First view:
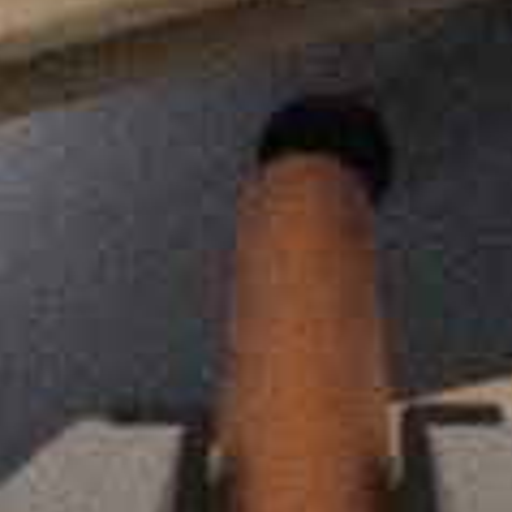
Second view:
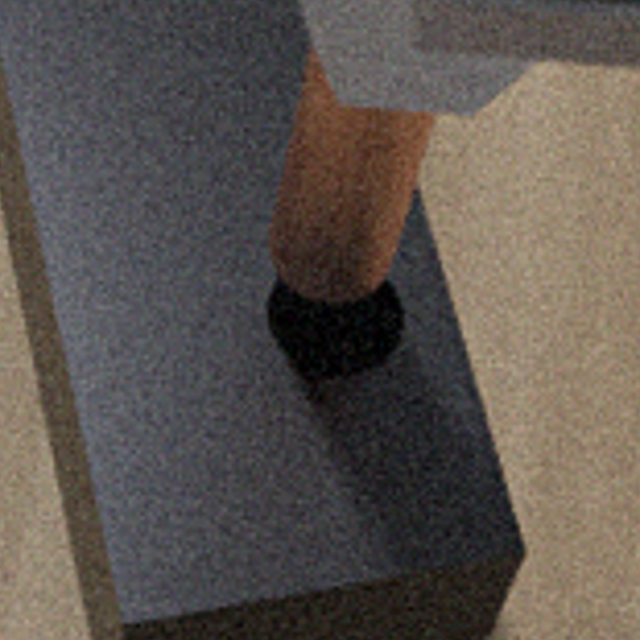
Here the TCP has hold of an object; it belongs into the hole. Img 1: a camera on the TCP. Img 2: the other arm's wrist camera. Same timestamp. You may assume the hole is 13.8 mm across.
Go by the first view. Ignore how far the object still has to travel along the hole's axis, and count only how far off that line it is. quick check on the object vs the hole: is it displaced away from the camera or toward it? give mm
away from the camera, 1.9 mm
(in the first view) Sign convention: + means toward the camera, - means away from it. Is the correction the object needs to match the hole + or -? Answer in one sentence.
The correction is +.
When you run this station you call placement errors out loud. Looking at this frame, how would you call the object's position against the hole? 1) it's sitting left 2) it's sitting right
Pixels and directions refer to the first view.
1
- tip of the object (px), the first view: x=305, y=216
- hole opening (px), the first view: x=326, y=160
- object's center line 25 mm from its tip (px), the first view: x=305, y=326
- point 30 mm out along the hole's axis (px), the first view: x=321, y=279
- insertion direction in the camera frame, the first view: [0.02, -0.30, 0.95]
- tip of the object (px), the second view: x=330, y=245
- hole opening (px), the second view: x=335, y=314
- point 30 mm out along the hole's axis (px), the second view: x=375, y=162
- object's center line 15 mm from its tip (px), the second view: x=350, y=171
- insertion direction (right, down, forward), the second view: [-0.08, 0.56, 0.83]
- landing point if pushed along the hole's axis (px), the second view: x=318, y=297
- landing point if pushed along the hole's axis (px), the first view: x=308, y=177
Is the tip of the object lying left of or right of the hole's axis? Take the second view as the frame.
left
